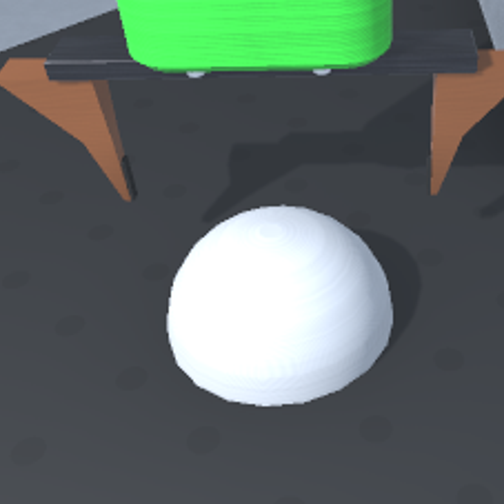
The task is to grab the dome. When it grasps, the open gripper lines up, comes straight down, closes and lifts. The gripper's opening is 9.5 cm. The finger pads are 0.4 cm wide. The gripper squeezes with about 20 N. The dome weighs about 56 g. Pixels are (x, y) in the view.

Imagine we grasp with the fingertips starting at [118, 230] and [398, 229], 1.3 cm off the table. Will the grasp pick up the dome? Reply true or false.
false
